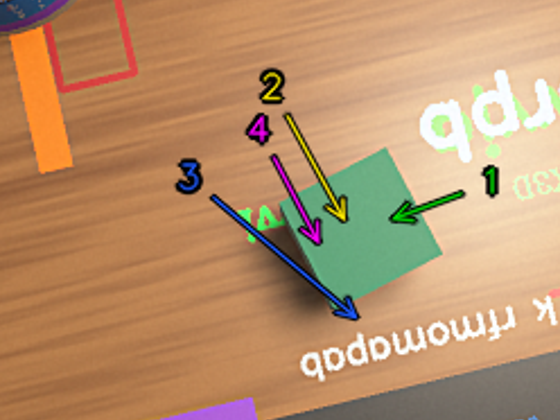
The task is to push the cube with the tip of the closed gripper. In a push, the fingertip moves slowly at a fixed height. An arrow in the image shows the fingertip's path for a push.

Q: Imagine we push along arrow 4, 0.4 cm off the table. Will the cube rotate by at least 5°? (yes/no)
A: yes
